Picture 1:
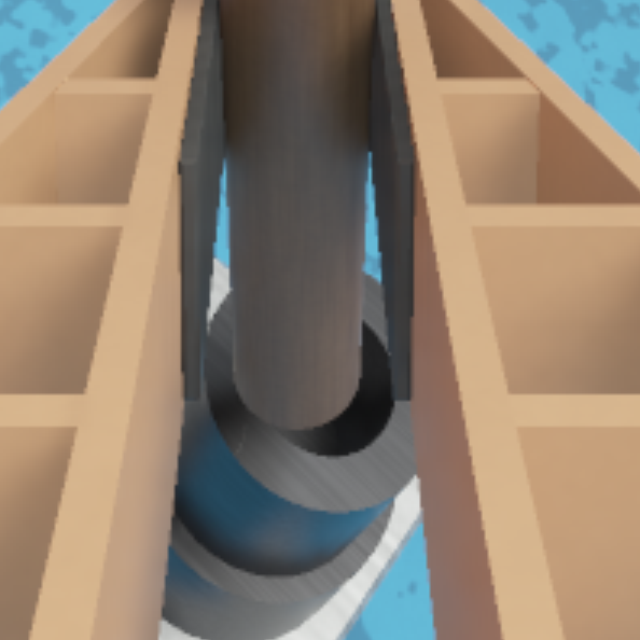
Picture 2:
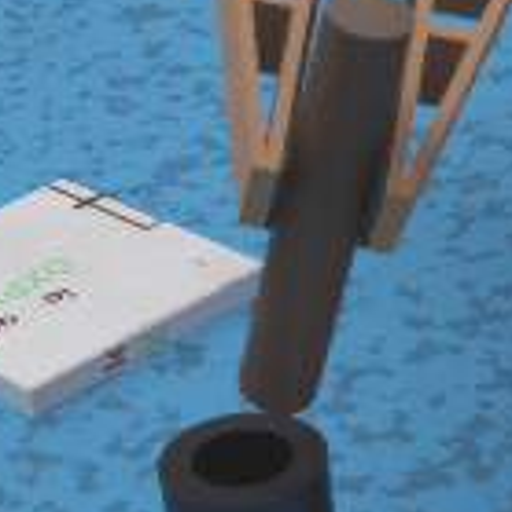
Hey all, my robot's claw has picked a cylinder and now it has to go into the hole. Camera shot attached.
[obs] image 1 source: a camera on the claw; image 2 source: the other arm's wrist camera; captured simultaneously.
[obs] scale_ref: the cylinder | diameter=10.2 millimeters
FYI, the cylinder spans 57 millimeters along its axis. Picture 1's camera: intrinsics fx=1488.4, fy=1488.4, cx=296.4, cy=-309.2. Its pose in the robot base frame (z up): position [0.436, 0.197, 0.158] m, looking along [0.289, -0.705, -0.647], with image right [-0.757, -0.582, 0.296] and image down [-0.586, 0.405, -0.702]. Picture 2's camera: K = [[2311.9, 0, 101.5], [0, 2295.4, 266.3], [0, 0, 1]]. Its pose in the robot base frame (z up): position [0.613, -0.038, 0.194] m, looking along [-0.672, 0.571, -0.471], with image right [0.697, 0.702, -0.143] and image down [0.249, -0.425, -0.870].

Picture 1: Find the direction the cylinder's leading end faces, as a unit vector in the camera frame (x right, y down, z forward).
[0.00, 0.84, 0.54]

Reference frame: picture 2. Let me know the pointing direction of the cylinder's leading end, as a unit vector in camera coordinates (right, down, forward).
[-0.13, 0.76, 0.64]

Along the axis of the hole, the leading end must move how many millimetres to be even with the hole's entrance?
8 mm

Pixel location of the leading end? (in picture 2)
[277, 386]

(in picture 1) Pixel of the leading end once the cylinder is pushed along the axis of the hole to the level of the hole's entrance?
[267, 409]

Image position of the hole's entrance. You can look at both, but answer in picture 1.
[324, 376]

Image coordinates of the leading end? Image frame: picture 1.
[296, 368]

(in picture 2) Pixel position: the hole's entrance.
[242, 457]

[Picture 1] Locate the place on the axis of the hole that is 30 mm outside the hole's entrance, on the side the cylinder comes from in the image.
[450, 210]

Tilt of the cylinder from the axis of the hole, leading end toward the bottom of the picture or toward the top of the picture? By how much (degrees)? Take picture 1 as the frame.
down, 10°

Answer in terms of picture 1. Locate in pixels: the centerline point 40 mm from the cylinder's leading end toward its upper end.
[296, 8]

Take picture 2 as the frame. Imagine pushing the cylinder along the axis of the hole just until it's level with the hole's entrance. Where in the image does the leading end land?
[284, 441]
